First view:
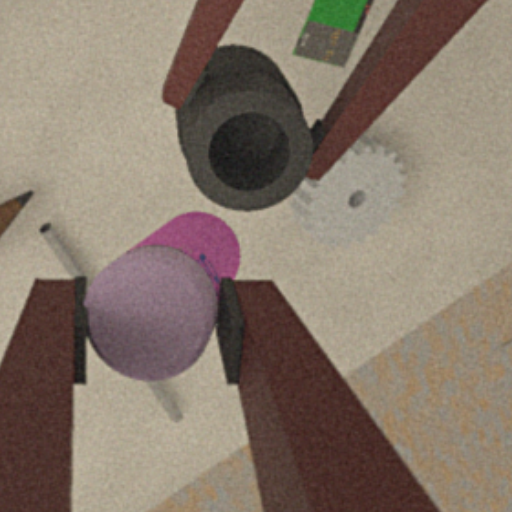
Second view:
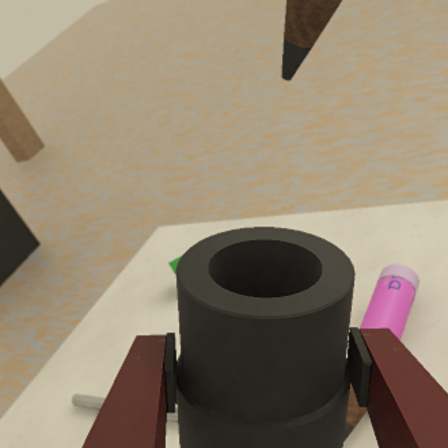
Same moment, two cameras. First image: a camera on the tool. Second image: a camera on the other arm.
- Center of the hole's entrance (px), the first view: (249, 152)
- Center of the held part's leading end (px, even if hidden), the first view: (208, 239)
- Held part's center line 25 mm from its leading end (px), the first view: (198, 252)
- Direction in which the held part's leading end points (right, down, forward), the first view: [0.19, -0.13, 0.97]
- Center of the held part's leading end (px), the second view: (286, 78)
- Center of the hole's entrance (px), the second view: (265, 266)
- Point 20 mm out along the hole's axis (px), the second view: (267, 166)
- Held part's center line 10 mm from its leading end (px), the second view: (303, 24)
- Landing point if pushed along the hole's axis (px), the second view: (280, 224)
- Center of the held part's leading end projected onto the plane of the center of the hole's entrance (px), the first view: (202, 198)
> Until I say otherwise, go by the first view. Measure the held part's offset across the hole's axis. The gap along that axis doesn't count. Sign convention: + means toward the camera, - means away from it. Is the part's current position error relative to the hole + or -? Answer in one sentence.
The error is -.
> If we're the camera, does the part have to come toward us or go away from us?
toward us
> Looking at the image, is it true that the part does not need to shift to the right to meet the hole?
No
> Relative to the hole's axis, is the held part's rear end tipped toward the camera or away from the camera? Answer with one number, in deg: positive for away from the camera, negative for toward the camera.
-16.9
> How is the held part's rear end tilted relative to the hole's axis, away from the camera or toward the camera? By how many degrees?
Toward, 16.9 deg
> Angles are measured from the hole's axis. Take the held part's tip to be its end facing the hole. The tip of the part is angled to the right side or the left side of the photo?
It is angled to the right side.
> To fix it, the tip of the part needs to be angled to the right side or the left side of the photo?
It needs to be angled to the left side.
